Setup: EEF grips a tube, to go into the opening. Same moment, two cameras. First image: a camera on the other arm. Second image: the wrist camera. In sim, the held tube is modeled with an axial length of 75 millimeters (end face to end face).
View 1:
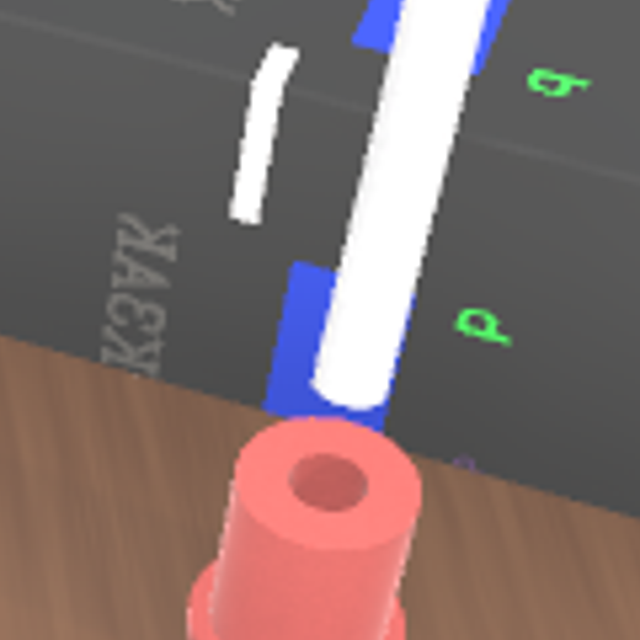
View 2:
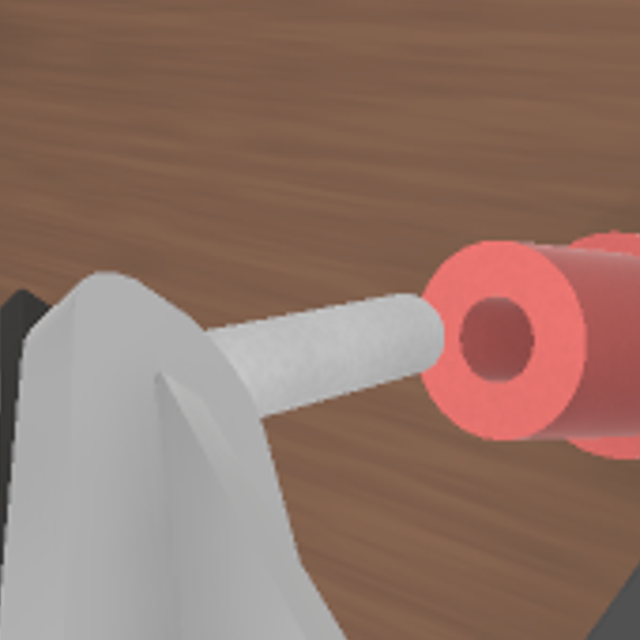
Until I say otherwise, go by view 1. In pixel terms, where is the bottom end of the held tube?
(349, 387)
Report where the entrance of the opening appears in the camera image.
(328, 482)
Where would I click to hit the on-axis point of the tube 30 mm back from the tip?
(425, 81)
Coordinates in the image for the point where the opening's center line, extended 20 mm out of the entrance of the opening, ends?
(364, 324)
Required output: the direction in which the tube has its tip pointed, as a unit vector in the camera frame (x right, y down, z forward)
[-0.09, 0.80, 0.60]
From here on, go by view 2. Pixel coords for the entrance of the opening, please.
(496, 339)
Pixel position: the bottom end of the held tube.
(406, 333)
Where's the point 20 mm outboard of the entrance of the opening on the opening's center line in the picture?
(348, 333)
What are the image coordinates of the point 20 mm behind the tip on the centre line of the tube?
(283, 362)
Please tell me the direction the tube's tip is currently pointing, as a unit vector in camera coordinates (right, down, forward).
[0.63, -0.01, 0.78]
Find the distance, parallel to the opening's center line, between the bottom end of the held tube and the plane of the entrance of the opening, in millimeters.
12.4 mm
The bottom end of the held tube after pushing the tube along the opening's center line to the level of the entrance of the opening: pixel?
(494, 337)
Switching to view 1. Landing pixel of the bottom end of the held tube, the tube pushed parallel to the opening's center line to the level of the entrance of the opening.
(327, 483)
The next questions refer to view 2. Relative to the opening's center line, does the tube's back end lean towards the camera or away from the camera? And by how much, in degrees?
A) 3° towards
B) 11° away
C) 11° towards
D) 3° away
C
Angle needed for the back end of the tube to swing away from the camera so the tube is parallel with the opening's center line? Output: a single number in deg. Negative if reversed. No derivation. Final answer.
11
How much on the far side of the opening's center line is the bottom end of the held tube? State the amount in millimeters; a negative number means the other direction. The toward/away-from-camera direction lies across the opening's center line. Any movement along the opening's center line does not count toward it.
0.1
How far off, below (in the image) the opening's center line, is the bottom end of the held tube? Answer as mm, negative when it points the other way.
-0.2
